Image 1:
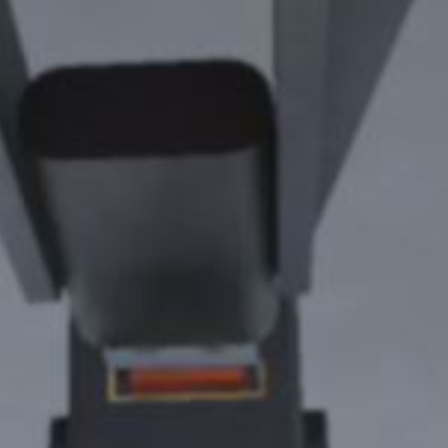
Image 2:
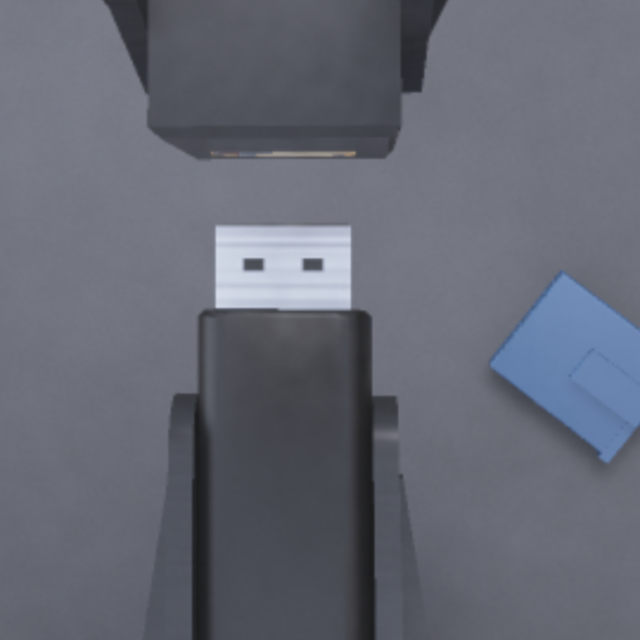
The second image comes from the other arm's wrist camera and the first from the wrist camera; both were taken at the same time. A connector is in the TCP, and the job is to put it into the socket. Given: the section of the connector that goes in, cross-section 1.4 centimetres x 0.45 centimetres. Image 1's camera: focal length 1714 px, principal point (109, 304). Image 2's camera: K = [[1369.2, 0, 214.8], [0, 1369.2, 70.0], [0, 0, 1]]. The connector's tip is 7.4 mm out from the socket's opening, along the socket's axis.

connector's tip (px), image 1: (182, 344)
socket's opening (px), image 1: (186, 371)
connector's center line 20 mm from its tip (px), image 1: (168, 260)
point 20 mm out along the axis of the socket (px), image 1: (174, 294)
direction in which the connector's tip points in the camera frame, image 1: [0.09, 0.37, 0.92]
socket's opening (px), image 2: (283, 154)
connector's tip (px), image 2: (284, 224)
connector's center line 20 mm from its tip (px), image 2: (284, 417)
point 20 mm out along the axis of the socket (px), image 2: (284, 344)
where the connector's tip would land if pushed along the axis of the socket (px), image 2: (283, 154)
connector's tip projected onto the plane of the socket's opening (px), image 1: (186, 371)
